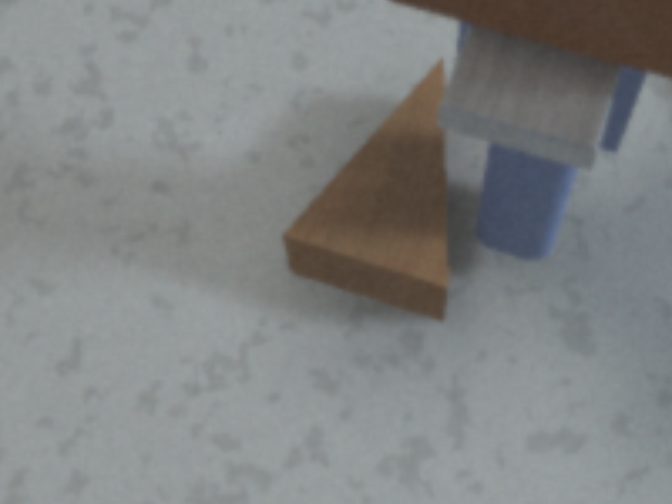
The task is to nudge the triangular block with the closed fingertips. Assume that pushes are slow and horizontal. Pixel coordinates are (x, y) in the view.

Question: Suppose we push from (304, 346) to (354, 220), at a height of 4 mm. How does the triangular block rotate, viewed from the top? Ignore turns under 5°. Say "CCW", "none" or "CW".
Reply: CW
